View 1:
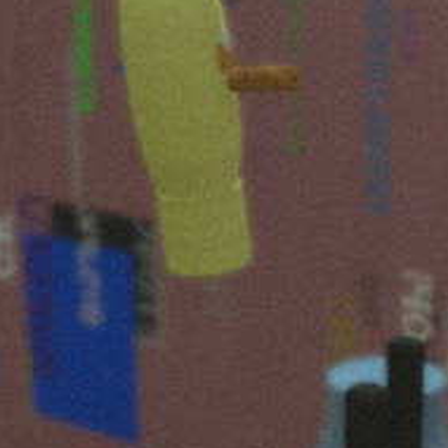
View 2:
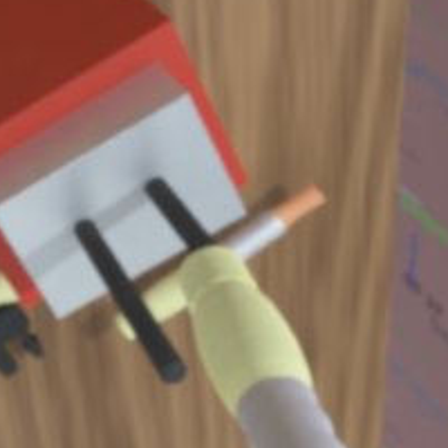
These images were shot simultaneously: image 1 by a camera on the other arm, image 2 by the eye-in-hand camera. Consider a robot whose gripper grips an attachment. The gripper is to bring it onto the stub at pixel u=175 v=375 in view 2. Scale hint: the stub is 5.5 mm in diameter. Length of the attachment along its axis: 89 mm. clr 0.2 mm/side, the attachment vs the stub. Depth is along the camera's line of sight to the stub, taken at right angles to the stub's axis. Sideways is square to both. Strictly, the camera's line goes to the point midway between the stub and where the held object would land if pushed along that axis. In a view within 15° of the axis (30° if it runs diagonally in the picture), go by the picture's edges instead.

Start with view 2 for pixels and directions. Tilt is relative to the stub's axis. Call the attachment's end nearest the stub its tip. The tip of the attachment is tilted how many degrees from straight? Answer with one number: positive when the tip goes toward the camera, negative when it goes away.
-5.4°
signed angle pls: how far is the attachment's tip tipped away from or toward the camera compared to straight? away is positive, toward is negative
+5.4°
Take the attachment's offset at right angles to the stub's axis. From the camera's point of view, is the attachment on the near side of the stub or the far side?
The near side.
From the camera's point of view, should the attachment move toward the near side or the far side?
Toward the far side.
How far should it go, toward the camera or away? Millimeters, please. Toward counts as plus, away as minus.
-25 mm
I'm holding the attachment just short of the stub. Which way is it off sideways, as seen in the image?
Right.
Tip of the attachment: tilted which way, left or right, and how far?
6.3° to the right
